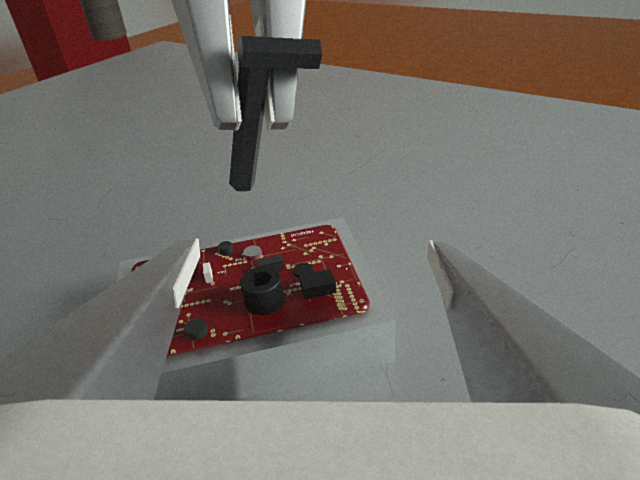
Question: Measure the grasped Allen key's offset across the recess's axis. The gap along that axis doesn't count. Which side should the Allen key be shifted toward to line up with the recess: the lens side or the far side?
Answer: the lens side

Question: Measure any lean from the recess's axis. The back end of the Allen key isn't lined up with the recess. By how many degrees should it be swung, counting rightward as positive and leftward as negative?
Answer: -13°

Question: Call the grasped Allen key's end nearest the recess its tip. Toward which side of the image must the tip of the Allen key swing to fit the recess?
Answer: Right

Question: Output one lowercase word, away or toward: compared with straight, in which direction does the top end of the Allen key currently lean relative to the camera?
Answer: toward
